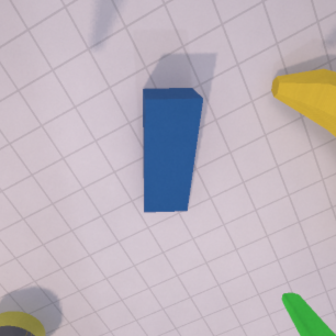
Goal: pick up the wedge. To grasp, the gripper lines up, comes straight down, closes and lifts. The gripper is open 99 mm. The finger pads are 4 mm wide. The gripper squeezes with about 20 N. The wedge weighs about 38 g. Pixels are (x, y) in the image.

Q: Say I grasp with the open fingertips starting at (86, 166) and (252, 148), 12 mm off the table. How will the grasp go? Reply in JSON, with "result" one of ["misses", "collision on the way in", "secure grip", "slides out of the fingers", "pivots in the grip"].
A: {"result": "secure grip"}
